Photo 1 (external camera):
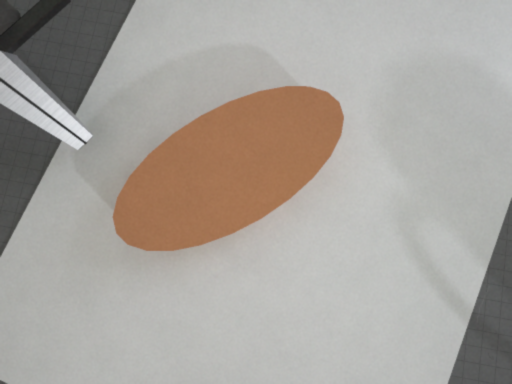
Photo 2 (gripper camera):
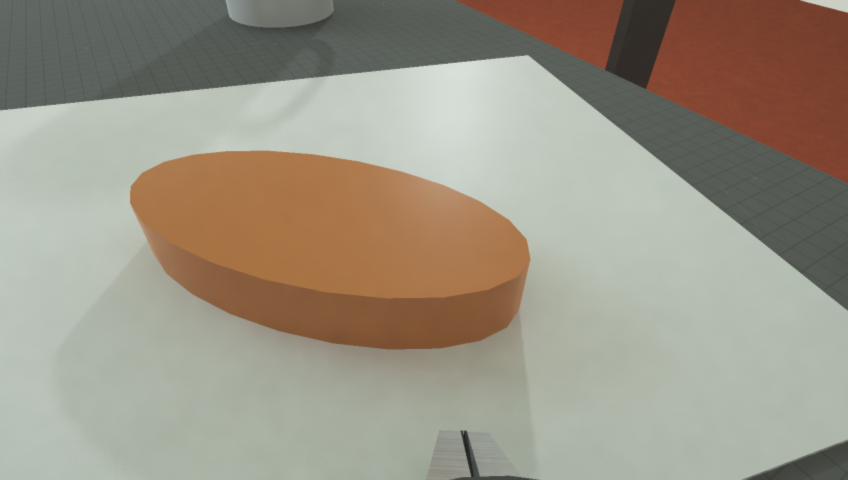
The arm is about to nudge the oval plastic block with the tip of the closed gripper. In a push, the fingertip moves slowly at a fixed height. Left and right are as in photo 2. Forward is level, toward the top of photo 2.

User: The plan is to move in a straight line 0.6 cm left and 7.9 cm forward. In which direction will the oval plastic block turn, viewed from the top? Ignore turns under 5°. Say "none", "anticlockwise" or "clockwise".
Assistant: anticlockwise

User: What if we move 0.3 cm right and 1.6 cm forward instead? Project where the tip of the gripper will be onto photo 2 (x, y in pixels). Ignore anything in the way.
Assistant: [469, 390]

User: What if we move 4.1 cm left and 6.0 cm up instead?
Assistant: [257, 282]

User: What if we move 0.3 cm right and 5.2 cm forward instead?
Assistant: [462, 294]

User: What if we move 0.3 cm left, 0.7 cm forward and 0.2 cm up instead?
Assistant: [449, 415]

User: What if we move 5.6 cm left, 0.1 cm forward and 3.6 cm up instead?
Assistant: [207, 358]

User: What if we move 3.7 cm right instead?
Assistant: [606, 446]
